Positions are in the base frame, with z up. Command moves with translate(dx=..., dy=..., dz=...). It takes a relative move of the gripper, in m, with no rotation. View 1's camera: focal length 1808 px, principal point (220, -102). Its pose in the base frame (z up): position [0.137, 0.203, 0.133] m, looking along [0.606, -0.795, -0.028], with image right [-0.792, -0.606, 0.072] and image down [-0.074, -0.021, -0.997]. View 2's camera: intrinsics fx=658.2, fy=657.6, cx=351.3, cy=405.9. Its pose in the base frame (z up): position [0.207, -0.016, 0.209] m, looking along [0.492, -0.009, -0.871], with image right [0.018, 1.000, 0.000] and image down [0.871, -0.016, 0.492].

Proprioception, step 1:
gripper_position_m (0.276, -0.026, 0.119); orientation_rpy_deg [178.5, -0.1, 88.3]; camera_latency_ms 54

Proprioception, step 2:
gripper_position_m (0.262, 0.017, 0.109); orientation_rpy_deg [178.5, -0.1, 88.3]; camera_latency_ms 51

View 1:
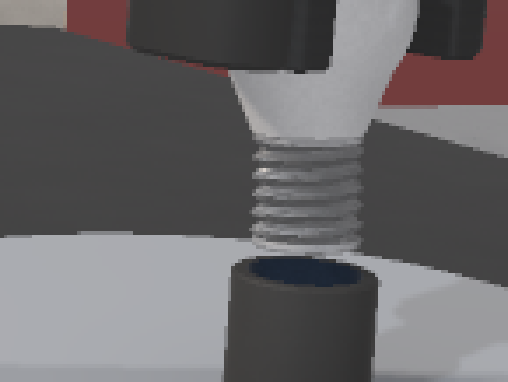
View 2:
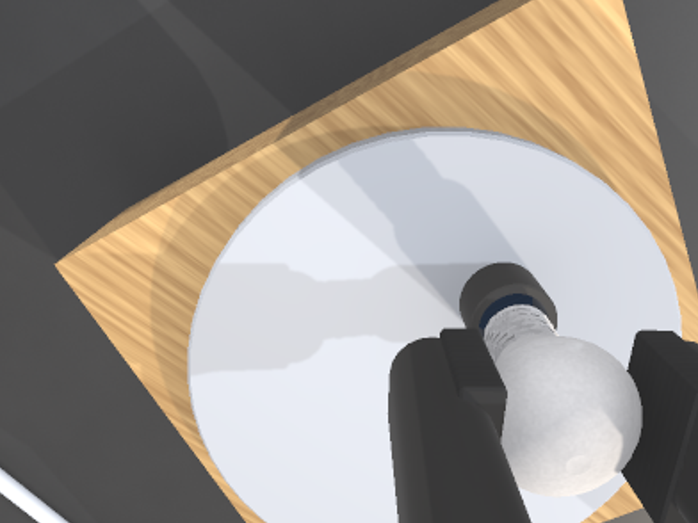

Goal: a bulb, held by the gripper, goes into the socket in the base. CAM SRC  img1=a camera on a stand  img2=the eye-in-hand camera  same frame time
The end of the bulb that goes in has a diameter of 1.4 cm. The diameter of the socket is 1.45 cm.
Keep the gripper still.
translate(dx=0.000, dy=0.000, dz=0.000)

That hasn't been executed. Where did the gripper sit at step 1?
(0.276, -0.026, 0.119)
